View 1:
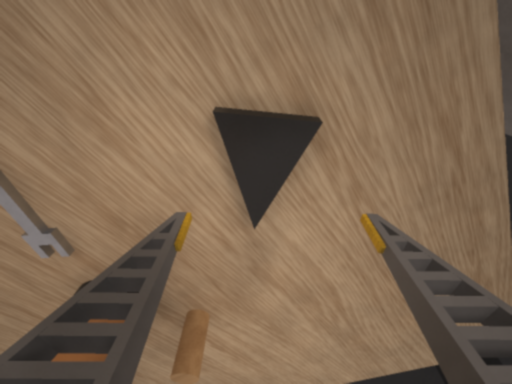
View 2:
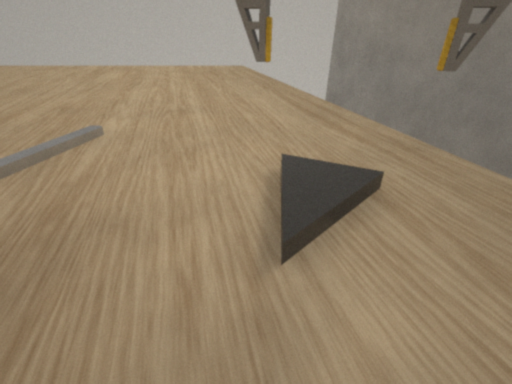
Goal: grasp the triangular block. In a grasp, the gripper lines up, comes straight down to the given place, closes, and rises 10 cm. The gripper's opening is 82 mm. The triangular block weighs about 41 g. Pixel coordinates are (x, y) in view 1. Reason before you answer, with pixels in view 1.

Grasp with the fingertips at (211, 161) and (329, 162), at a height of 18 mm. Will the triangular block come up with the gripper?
Way in: clear.
Between the pads: nothing. They close 6 mm short of it.
Answer: No
